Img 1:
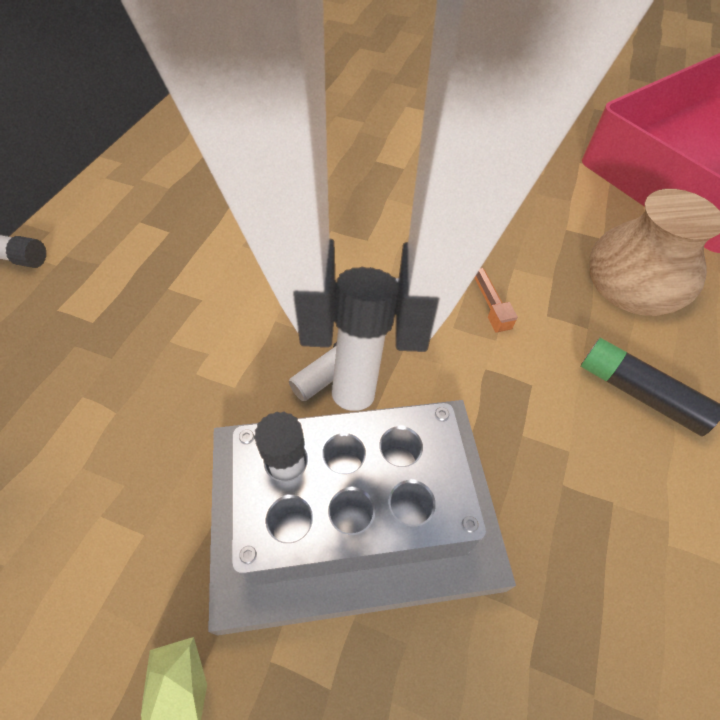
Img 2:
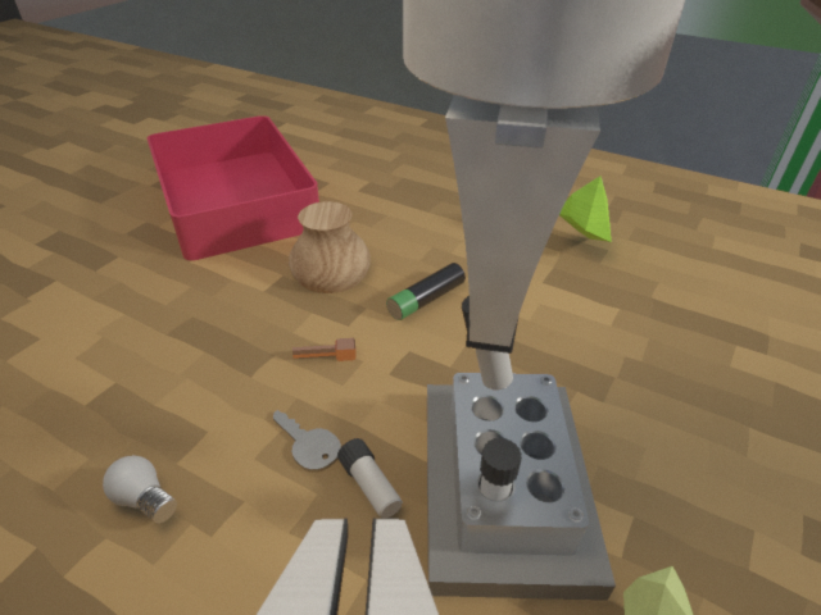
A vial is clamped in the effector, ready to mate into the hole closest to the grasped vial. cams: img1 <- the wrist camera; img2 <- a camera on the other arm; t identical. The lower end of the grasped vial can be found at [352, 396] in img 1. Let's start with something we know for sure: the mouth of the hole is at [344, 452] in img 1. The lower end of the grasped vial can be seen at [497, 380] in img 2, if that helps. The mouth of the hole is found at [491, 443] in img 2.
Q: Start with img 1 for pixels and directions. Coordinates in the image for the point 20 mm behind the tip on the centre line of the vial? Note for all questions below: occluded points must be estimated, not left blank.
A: [359, 350]
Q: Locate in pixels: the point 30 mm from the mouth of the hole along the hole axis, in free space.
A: [343, 418]
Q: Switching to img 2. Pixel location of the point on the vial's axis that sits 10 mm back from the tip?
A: [494, 363]
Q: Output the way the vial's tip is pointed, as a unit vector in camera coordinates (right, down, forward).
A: [0.24, 0.81, 0.54]
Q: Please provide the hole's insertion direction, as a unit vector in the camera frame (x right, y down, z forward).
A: [0.00, 0.76, 0.65]
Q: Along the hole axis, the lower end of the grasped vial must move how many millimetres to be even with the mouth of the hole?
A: 42.8 mm
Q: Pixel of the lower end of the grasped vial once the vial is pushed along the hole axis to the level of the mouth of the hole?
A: [488, 438]
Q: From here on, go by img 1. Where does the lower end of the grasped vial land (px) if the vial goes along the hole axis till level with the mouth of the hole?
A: [352, 449]
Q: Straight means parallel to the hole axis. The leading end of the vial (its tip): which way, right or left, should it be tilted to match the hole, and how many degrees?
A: Right, 5°
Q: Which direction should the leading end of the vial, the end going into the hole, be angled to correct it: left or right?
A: right
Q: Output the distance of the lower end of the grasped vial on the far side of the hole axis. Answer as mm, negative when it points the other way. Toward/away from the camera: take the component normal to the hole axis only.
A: 1.6
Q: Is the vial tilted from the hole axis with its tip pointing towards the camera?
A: Yes
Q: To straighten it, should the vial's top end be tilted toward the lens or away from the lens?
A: Toward the lens, 15 degrees.
